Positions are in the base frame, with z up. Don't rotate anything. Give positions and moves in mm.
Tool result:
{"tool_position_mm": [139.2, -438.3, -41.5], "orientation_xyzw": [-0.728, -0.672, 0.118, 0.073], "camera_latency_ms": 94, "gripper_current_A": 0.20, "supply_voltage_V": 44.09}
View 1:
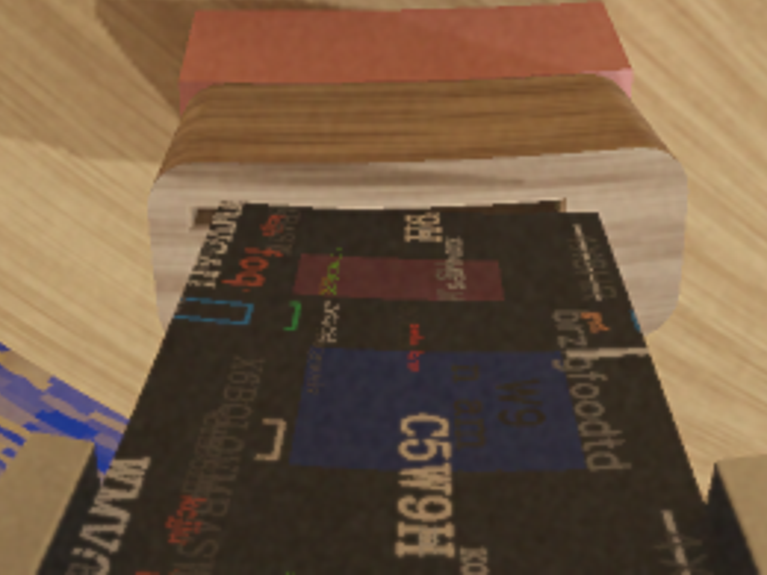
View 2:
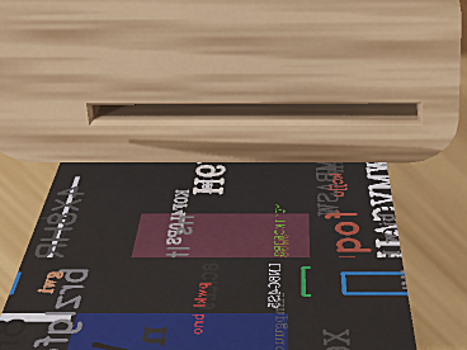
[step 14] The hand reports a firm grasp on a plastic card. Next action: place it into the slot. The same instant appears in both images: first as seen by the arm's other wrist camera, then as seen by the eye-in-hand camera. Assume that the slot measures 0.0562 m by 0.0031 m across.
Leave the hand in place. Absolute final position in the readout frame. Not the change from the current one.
[139.2, -438.3, -41.5]
